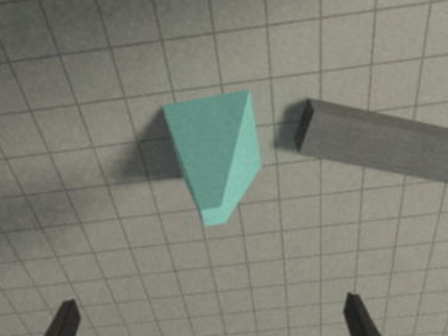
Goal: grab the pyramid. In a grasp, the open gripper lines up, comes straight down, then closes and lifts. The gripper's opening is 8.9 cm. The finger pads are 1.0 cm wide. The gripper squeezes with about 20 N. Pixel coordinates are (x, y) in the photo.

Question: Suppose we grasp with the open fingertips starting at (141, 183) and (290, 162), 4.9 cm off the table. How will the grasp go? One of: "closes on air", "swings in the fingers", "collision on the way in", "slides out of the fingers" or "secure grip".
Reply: secure grip
